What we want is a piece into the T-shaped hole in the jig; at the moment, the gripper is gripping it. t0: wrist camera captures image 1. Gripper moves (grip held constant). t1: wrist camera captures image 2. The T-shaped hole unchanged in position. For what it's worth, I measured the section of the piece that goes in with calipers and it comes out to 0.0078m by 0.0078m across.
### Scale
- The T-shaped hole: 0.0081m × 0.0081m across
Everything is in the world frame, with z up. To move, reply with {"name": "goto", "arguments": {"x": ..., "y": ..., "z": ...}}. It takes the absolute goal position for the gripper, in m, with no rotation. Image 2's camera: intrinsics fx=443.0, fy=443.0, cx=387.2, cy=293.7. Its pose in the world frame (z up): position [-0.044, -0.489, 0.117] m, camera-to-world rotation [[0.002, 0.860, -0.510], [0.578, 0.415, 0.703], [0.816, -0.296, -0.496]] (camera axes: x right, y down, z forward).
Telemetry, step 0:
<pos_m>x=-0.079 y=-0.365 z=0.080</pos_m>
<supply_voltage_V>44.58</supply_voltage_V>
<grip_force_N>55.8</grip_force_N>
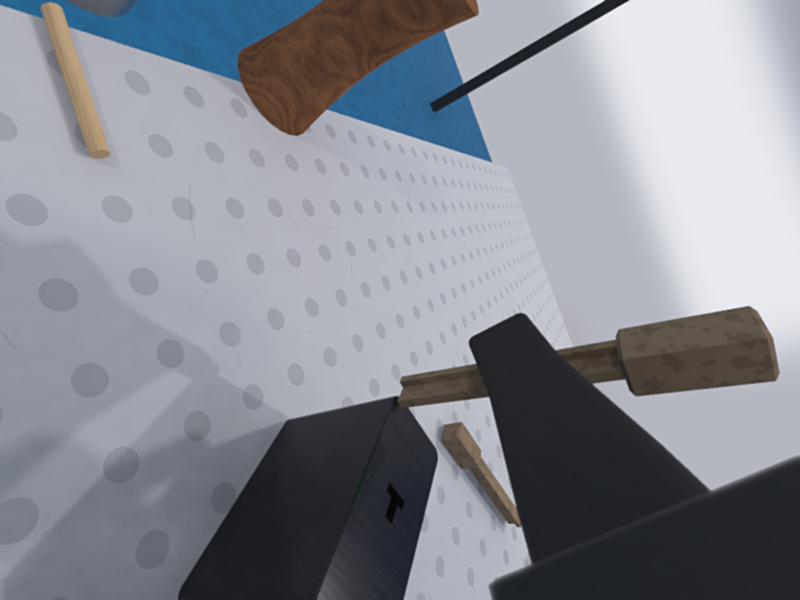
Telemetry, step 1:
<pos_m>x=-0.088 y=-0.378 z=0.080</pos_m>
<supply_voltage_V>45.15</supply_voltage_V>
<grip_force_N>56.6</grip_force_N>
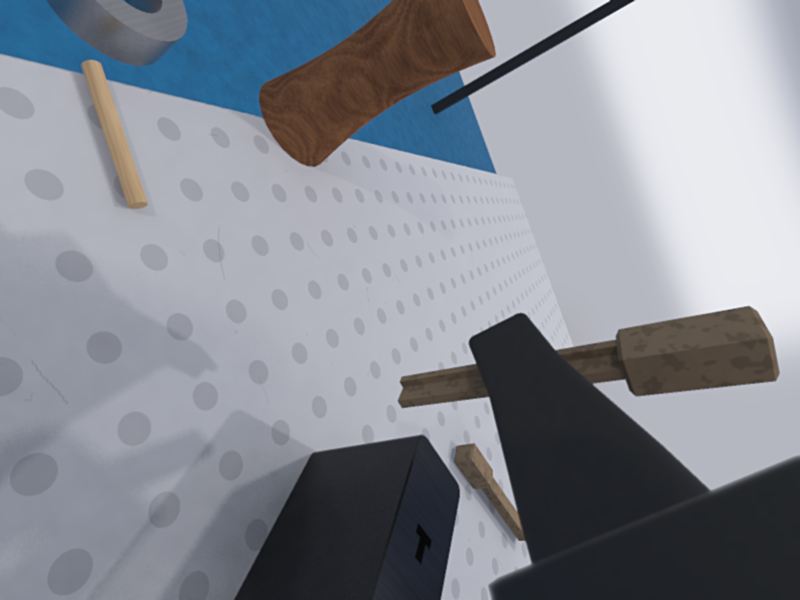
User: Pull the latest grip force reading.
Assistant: 56.6 N

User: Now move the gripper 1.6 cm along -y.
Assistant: {"name": "goto", "arguments": {"x": -0.088, "y": -0.394, "z": 0.080}}
